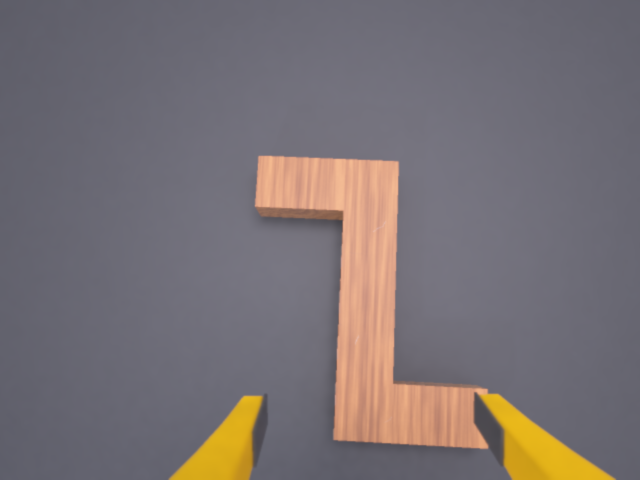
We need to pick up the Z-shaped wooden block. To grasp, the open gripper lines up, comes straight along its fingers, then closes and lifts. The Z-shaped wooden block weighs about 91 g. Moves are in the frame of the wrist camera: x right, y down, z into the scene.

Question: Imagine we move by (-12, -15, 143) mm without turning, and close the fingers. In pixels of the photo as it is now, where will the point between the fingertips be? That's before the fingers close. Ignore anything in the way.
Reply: (322, 297)

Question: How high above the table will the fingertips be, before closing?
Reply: 9 mm

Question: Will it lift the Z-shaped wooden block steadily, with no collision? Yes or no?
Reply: No
